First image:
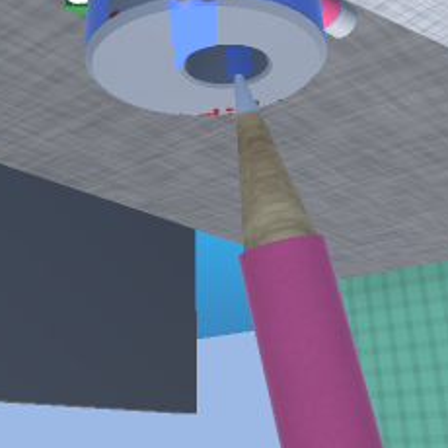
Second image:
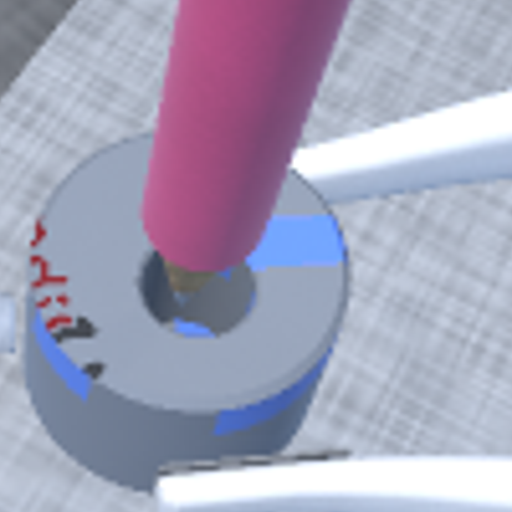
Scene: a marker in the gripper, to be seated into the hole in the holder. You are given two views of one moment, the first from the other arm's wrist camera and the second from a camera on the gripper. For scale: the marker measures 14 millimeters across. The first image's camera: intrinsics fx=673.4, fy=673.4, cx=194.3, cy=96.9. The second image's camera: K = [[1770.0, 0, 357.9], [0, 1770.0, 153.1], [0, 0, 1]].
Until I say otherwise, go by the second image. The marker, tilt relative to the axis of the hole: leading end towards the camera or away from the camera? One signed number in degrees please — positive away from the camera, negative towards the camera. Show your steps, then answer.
If it were straight, the marker would be seen about 29° from end-on
It's seen about 19° from end-on
Its rear end leans 29 - 19 = 10° towards the camera, so its leading end points away from the camera
Answer: 10
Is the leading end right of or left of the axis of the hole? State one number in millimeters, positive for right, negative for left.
-1.8
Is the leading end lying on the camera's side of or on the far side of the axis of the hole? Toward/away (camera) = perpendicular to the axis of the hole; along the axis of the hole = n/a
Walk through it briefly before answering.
The second image: leading end at (181, 298), hole at (199, 282)
The first image: leading end at (238, 75), hole at (226, 67)
Let g be the gap along the axis, d the offset away from the second image's camera, and s the offset to the right in the second image
s ≈ -1.8 mm
In the second image it looks -2.4 mm out along the axis: 0.49 g + 0.87 d + 0.01 s = -2.4
In the first image it looks 1.5 mm out along the axis: 0.88 g - 0.17 d - 0.44 s = 1.5
Solving: g = 0.2 mm, d = -2.9 mm
Answer: camera's side
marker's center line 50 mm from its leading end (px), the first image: (314, 380)
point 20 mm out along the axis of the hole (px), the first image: (231, 179)
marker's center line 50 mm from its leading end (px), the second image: (224, 142)
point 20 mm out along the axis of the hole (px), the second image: (218, 201)
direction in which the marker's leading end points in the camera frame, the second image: [-0.18, 0.38, 0.91]
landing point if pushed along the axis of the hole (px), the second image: (181, 299)
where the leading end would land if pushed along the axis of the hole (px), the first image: (238, 74)
